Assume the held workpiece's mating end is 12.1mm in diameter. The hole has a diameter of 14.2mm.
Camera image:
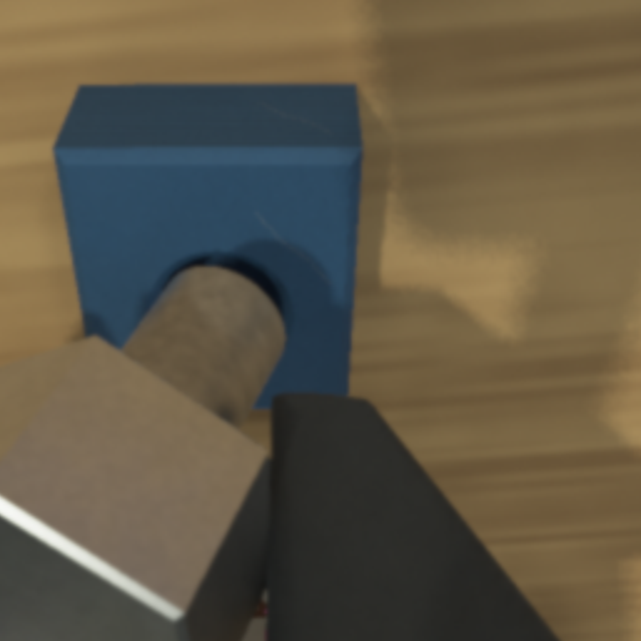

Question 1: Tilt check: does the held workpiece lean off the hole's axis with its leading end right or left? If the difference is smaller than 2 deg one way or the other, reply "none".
Right
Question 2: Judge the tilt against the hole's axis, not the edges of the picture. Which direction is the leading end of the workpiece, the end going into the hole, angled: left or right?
right
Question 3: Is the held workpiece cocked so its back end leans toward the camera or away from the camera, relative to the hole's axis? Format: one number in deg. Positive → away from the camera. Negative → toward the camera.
8.2
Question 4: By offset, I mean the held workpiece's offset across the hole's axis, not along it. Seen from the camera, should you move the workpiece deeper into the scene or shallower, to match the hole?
Deeper
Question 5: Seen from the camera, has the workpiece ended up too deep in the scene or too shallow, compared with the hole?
Too shallow
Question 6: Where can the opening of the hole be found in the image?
(220, 318)
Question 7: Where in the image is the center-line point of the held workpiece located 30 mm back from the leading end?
(77, 554)
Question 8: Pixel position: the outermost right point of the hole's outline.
(282, 325)
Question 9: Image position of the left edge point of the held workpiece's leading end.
(185, 298)
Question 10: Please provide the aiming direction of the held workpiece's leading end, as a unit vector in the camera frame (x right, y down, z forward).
[0.35, -0.73, 0.59]
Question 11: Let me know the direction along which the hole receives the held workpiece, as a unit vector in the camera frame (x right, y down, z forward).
[0.02, -0.71, 0.70]
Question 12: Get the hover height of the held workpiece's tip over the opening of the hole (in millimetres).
15.9 mm
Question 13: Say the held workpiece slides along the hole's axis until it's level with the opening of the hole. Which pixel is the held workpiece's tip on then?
(237, 229)
